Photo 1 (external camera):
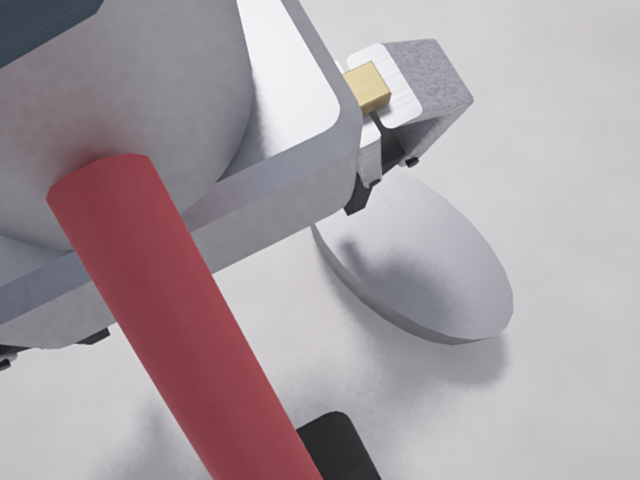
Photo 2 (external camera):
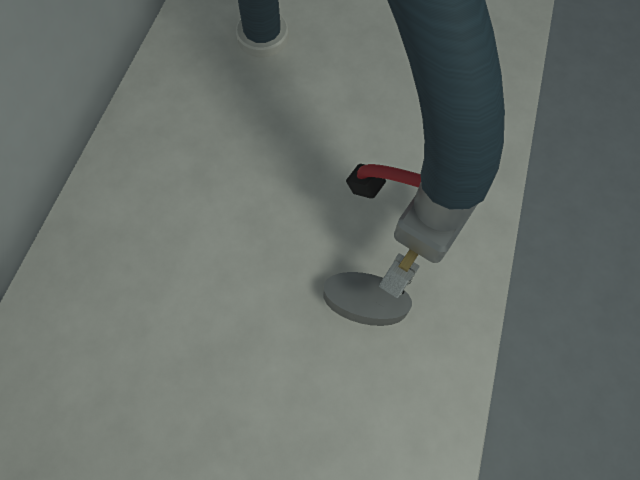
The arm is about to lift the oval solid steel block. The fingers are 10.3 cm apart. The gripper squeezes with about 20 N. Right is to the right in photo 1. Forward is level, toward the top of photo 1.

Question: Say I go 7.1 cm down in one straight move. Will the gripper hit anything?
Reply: Yes.
